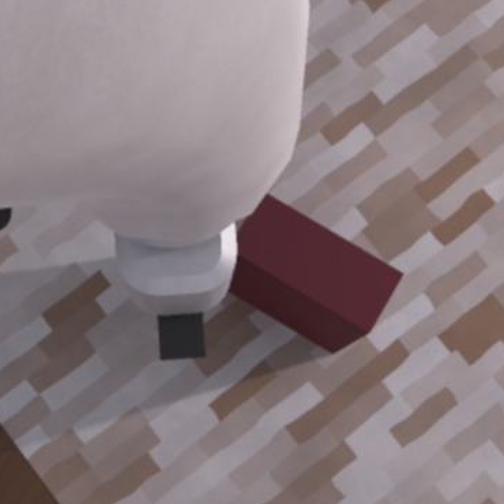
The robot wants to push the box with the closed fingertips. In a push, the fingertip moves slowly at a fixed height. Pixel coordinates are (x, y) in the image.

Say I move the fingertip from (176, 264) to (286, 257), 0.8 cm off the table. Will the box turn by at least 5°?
Yes.
